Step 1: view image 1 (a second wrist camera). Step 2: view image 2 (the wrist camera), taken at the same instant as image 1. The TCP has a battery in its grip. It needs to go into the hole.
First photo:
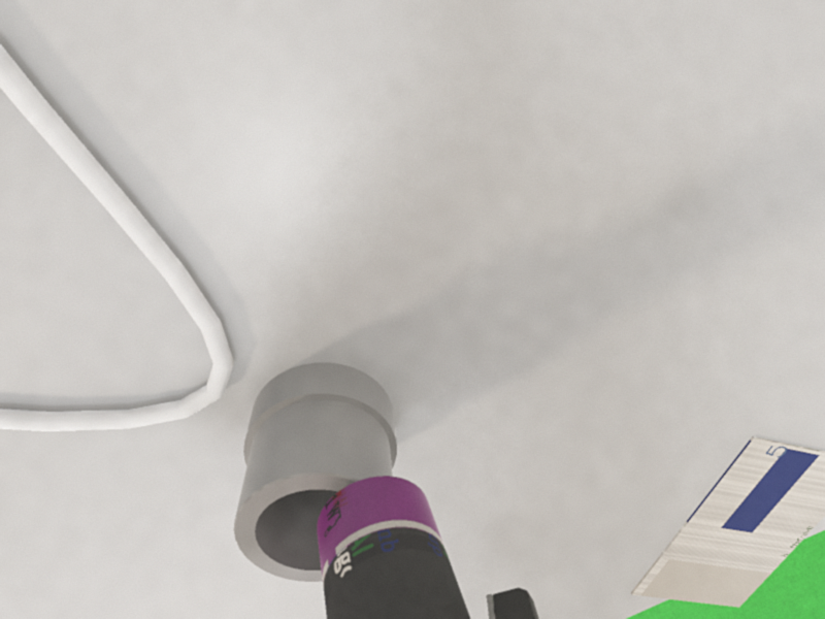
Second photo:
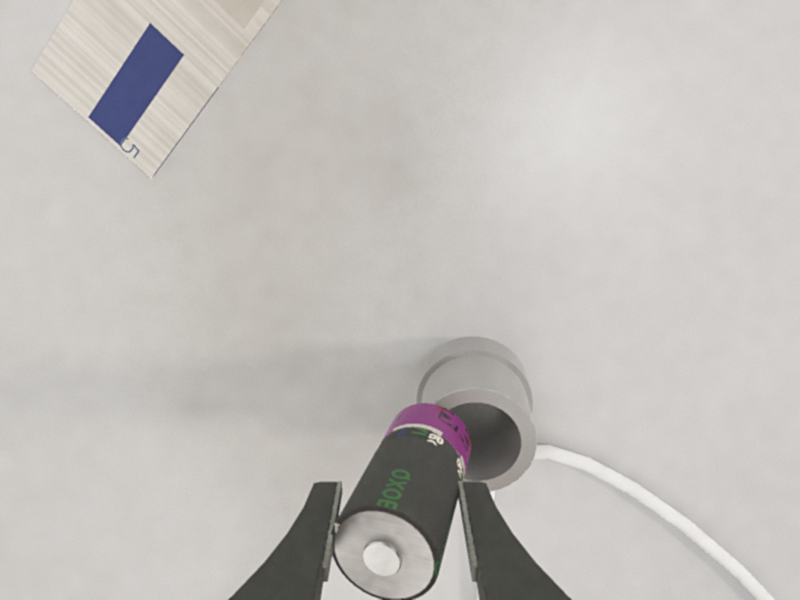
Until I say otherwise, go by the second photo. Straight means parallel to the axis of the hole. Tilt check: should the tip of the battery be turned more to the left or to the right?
left
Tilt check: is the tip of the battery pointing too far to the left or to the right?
right
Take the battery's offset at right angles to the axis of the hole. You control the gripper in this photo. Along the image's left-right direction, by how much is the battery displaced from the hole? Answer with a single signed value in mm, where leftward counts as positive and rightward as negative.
+14.5 mm
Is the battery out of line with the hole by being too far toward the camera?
Yes
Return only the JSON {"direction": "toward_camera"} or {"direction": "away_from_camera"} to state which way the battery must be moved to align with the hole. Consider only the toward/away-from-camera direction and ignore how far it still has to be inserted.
{"direction": "away_from_camera"}
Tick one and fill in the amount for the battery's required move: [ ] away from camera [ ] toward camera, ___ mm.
Away from camera, 1.3 mm
